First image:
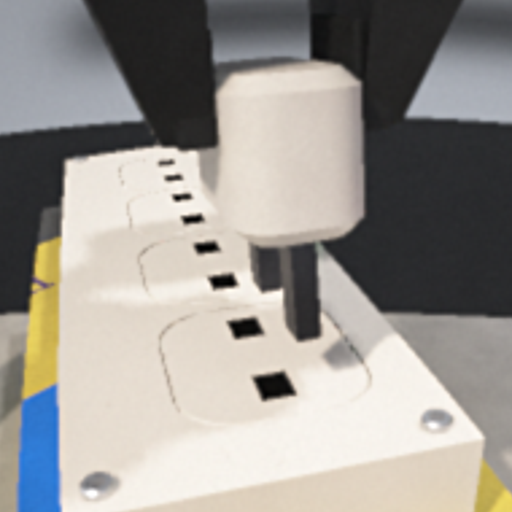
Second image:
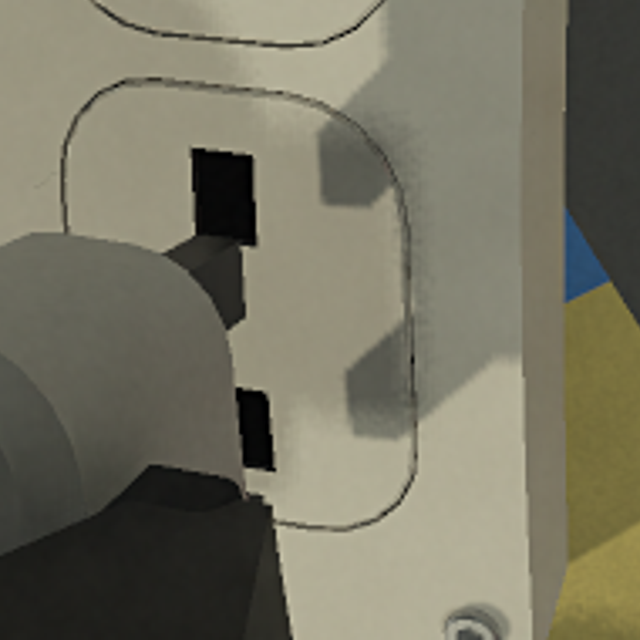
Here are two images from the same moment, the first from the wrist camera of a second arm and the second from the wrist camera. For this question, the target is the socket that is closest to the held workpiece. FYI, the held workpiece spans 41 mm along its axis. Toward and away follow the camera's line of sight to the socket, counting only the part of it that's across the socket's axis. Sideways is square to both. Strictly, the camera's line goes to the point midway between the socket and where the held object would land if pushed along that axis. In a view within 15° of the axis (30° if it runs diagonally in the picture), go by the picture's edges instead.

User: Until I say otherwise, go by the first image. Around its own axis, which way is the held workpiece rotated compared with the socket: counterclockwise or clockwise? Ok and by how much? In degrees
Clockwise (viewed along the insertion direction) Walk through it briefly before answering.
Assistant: Across its leading end, its midline runs from [272, 311] to [295, 306]
Matched to the socket, that would run from [272, 310] to [295, 306]
So it's rolled about 2° counterclockwise
Final answer: 2° counterclockwise
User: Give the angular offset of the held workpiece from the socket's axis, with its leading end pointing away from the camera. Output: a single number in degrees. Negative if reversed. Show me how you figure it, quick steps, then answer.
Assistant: Leading end at [284, 308]
30 mm back along its center line: [270, 131]
If it were straight, that would be at [278, 133]
The difference has a component of 1.9 px farther from the camera
At about 1.35 px/mm, that's 1.9 / 1.35 = 1.4 mm
Its tail end leans asin(1.4 / 30) = 3° that way, so its leading end points closer to the camera
Final answer: -3
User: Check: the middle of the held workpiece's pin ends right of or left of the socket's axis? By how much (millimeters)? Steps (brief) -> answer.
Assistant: Leading end at [284, 308], socket at [258, 354]
Gap along the axis ≈ 9.8 mm
Pushed straight in, it lands at [285, 359]
Its miss has a component of 26.8 px right
Scale that way ≈ 5.71 px/mm
Offset = 26.8 / 5.71 = 4.7 mm
Final answer: 4.7 mm right
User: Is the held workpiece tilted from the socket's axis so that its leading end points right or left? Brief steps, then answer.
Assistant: Leading end at [284, 308]
30 mm back along its center line: [270, 131]
If it were straight, that would be at [278, 133]
The difference has a component of 7.8 px left
At about 6.61 px/mm, that's 7.8 / 6.61 = 1.2 mm
Its tail end leans asin(1.2 / 30) = 2° that way, so its leading end points right
Final answer: Right
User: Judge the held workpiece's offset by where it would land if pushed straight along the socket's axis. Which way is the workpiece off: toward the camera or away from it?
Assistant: Toward the camera, 2.2 mm.
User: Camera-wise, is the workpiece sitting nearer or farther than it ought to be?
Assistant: nearer
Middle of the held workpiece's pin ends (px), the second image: [234, 402]
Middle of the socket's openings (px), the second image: [231, 317]
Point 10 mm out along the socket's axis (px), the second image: [184, 360]
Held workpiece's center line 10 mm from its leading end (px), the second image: [180, 450]
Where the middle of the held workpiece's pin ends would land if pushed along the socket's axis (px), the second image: [276, 356]
